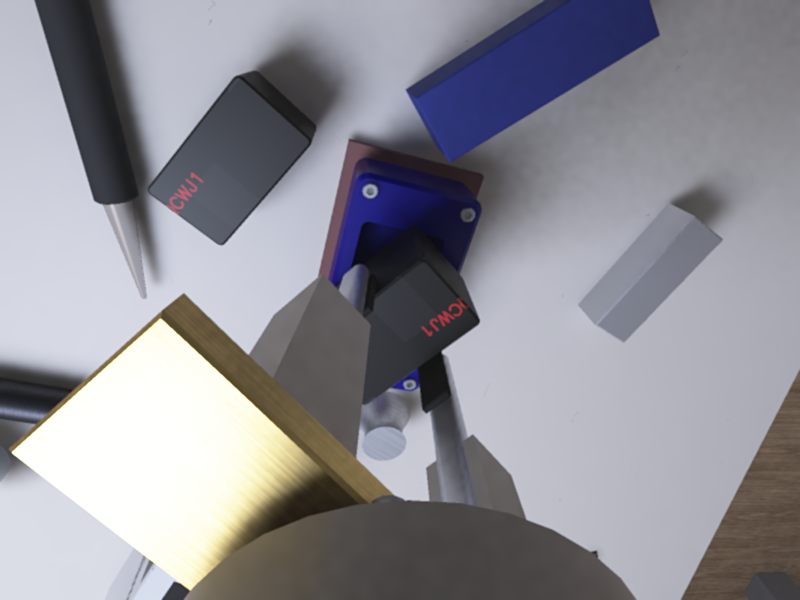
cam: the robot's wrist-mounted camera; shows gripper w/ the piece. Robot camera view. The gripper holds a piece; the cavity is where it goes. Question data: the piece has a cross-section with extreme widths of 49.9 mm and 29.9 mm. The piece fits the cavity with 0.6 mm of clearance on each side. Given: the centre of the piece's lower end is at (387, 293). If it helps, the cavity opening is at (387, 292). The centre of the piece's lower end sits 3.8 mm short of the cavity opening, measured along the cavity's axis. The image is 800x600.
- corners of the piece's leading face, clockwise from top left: (312, 307), (414, 225), (462, 280), (364, 354)
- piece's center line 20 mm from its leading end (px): (390, 321)
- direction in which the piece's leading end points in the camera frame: [-0.07, -0.45, 0.89]
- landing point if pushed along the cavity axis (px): (386, 289)
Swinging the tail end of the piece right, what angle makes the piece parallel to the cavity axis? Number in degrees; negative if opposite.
+1
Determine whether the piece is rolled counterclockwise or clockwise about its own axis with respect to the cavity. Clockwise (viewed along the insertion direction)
clockwise
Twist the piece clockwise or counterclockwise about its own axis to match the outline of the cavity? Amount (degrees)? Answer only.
counterclockwise, 35°
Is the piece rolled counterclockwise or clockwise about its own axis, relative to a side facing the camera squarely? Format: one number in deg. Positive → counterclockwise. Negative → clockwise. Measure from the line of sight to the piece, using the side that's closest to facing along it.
+36
